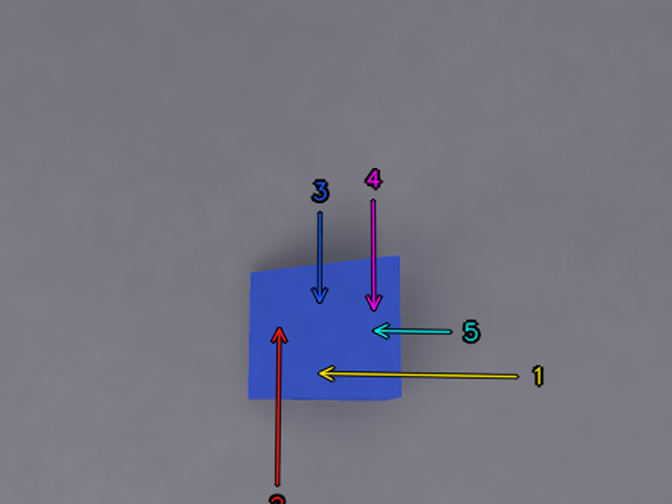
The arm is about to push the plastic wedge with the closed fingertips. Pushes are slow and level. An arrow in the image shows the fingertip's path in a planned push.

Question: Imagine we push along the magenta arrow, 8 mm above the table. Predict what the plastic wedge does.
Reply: It slides, and turns clockwise by about 20° (seen from above).
